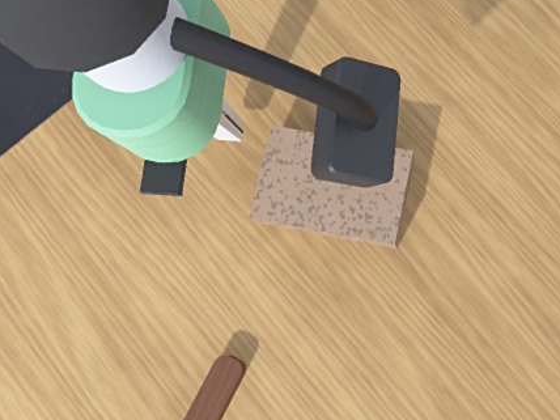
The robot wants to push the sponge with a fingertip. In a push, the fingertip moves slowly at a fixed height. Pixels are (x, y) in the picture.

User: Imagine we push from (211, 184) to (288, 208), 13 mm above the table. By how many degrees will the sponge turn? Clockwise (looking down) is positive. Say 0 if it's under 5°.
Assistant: -13
